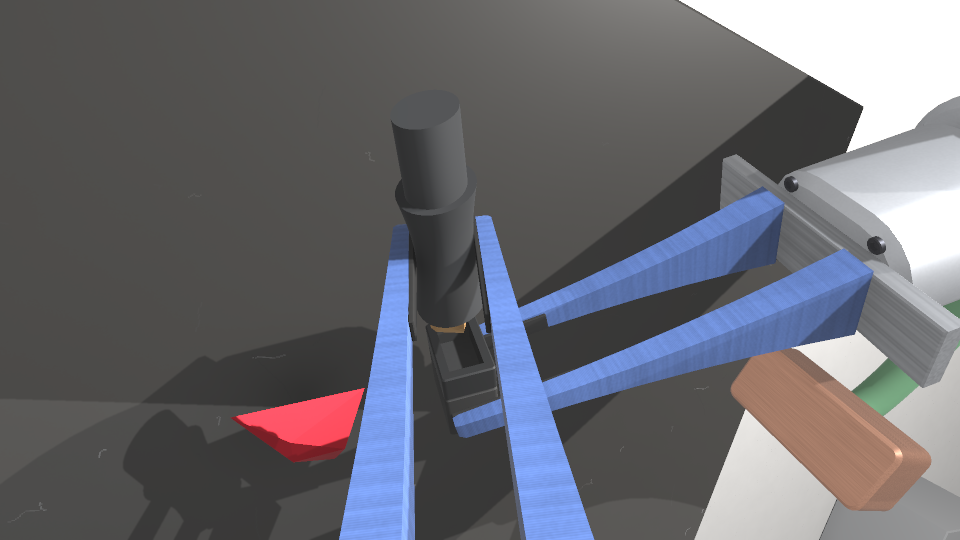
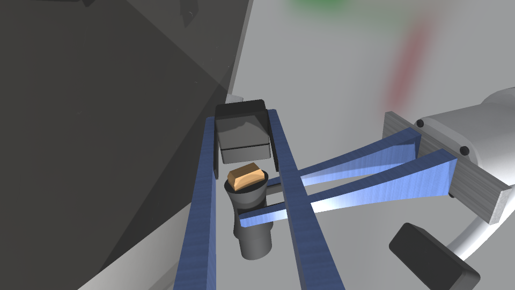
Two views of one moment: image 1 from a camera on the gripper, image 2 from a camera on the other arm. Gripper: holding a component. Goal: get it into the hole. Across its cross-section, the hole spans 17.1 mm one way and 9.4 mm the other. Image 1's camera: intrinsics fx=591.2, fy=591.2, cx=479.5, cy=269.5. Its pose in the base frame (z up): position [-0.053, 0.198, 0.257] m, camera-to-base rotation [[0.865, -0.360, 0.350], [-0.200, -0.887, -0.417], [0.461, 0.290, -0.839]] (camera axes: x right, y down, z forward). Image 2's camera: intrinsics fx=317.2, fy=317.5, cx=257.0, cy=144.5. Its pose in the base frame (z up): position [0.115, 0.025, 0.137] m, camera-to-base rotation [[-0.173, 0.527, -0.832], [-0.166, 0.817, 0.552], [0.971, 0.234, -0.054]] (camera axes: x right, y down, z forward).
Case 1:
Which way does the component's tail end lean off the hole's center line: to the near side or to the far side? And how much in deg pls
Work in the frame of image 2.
0°
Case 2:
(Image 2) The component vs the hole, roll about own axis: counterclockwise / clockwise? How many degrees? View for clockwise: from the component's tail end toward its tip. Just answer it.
23° clockwise
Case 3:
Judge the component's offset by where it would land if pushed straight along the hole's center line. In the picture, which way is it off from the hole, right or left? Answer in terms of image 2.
left
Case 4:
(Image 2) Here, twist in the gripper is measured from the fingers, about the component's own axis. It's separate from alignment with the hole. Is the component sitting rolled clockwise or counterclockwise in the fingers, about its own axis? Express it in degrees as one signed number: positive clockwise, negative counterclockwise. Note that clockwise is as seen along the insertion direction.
13
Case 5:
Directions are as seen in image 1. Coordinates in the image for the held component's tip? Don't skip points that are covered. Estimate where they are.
(454, 314)
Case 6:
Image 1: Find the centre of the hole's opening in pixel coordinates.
(458, 344)
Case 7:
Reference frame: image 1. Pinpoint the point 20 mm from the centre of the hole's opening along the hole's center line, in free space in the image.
(451, 289)
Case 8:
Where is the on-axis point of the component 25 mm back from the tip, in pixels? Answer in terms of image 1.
(443, 238)
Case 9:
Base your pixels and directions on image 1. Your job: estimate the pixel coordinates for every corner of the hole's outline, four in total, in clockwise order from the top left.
(435, 328), (467, 320), (484, 362), (449, 371)
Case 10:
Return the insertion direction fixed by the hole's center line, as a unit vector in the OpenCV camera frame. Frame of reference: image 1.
[0.07, 0.78, 0.63]
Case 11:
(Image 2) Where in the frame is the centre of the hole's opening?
(246, 153)
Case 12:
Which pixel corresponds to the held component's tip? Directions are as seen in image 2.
(244, 170)
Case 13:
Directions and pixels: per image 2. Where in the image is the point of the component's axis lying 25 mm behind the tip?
(250, 207)
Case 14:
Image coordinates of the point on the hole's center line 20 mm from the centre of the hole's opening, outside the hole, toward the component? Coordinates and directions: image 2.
(251, 185)
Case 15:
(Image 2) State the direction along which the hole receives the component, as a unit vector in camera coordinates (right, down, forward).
[-0.10, -0.85, -0.52]
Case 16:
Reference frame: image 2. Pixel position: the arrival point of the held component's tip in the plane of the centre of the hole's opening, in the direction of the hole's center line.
(242, 153)
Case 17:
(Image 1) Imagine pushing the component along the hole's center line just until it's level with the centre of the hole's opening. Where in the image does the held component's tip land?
(457, 339)
